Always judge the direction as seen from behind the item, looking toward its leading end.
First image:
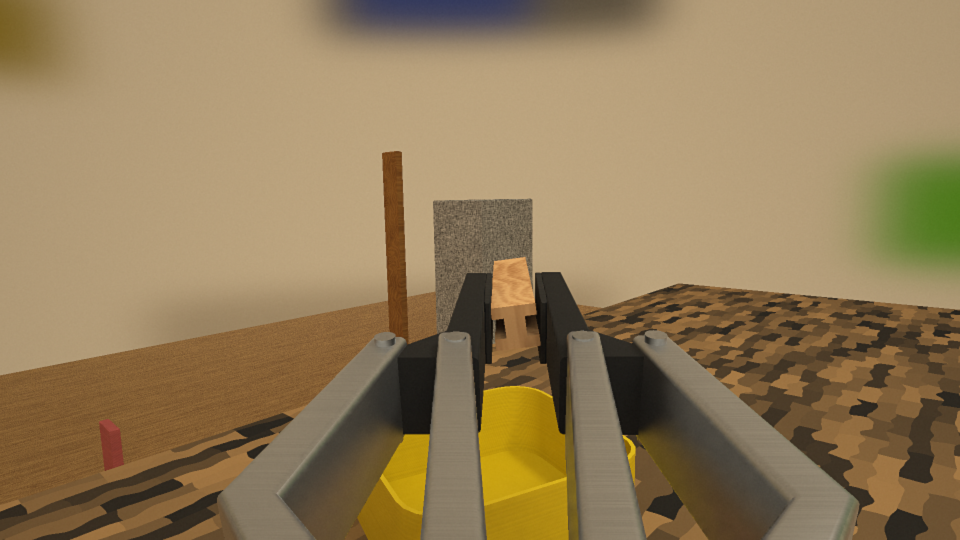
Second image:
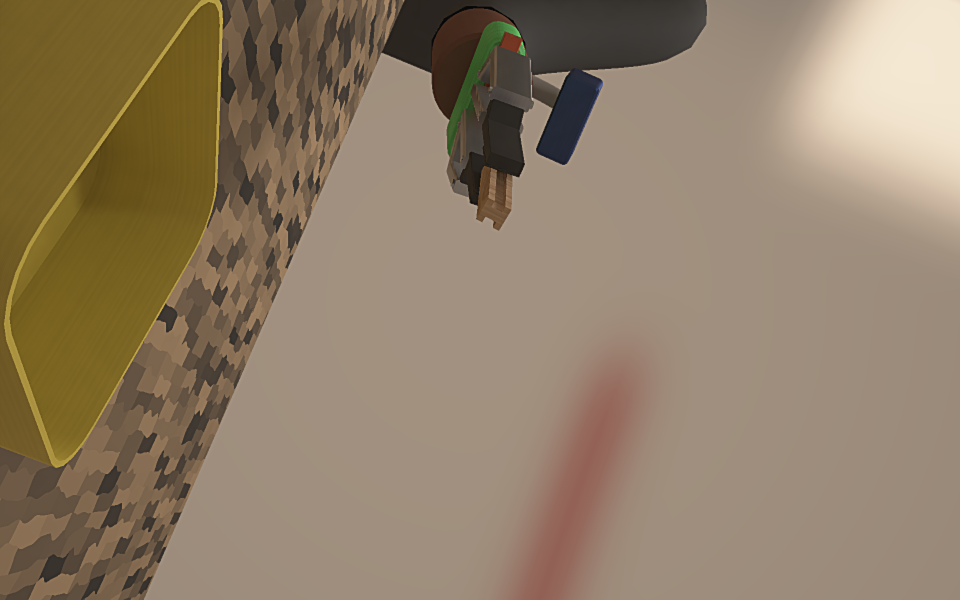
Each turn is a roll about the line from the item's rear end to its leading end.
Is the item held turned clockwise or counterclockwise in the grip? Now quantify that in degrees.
Counterclockwise, 7 deg
